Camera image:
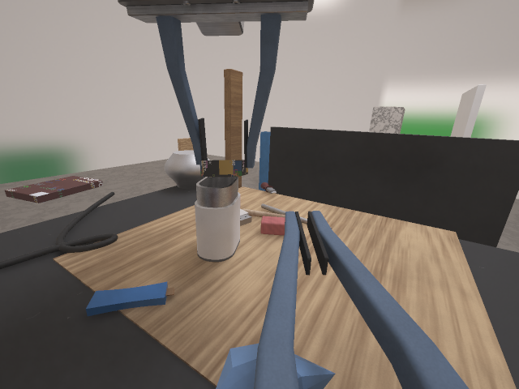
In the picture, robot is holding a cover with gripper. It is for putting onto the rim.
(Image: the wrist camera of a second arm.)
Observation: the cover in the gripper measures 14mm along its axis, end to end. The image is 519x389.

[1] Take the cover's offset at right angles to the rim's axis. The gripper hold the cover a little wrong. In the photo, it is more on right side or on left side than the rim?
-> Right side
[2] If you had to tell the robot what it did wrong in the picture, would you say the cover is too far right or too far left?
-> I'd say it's too far right.
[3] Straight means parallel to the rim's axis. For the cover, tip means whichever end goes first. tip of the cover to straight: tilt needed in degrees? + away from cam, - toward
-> +10°
